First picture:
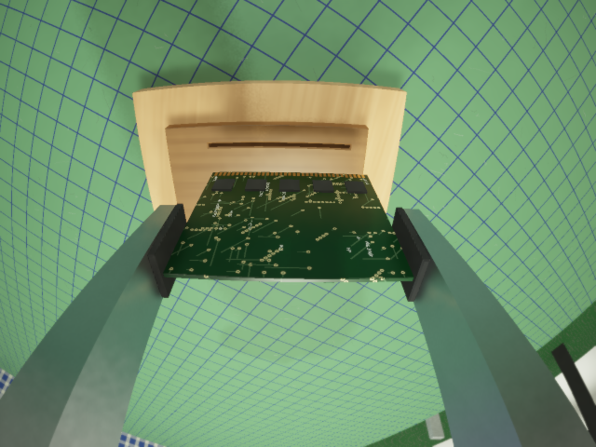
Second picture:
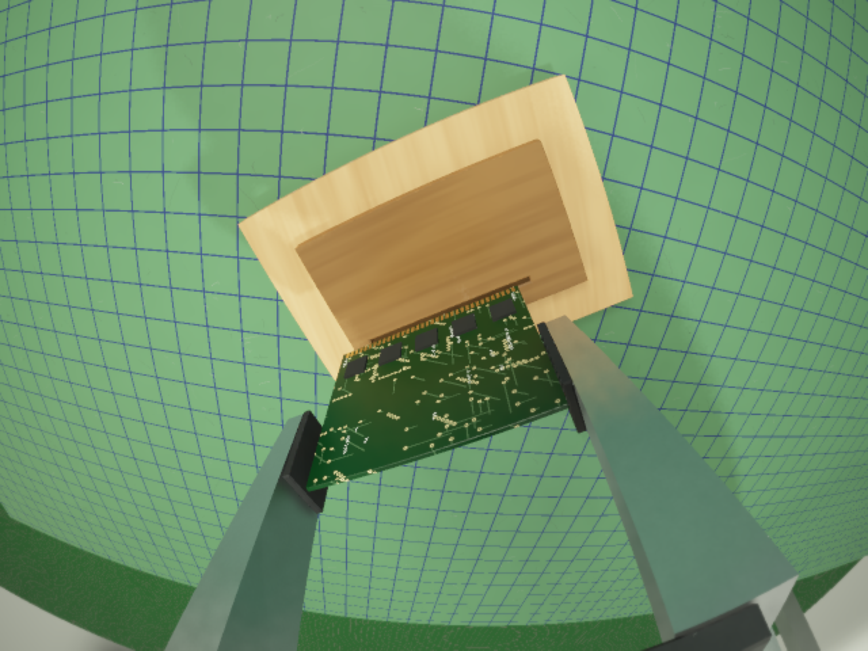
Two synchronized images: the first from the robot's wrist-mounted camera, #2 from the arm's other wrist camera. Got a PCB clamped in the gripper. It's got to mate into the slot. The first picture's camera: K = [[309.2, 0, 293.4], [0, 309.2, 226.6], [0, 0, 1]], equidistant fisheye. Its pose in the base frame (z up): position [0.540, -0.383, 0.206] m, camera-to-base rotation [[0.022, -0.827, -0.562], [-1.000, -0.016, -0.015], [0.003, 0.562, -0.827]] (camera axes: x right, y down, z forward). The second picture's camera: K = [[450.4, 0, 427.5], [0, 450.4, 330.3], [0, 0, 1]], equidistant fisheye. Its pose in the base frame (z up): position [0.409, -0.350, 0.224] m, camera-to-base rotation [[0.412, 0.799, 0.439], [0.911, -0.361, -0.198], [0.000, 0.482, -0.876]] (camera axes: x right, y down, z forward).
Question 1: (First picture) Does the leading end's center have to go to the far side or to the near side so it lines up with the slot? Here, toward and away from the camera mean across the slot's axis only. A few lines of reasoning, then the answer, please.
The first picture: leading end at (290, 173), slot at (278, 145)
The second picture: leading end at (427, 322), slot at (448, 311)
Let g be the gap along the axis, d the offset away from the first picture's camera, and s the offset to the right in the first picture
s ≈ 6.5 mm
In the first picture it looks 12.6 mm out along the axis: 0.33 g + 0.94 d - 0.06 s = 12.6
In the second picture it looks 3.4 mm out along the axis: 0.45 g - 0.86 d + 0.24 s = 3.4
Solving: g = 18.3 mm, d = 7.4 mm
Answer: near side
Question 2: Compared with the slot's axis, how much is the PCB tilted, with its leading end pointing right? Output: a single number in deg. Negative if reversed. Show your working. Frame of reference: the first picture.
Leading end at (290, 173)
50 mm back along its center line: (289, 237)
If it were straight, that would be at (289, 237)
The difference has a component of 0.0 px right
At about 3.08 px/mm, that's 0.0 / 3.08 = 0.0 mm
Its tail end leans asin(0.0 / 50) = 0° that way
Answer: 0
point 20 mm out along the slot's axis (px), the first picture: (276, 159)
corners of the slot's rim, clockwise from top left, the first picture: (210, 143), (348, 145), (348, 149), (210, 147)
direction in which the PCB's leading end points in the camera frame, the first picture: [0.00, -0.56, 0.83]
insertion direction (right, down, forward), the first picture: [0.00, -0.56, 0.83]
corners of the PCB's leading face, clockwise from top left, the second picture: (346, 353), (513, 286), (514, 290), (348, 356)
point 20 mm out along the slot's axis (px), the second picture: (450, 335)
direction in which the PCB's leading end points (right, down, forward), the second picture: [0.00, -0.48, 0.88]
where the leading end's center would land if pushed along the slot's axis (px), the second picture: (427, 302)
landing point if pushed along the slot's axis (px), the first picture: (290, 159)
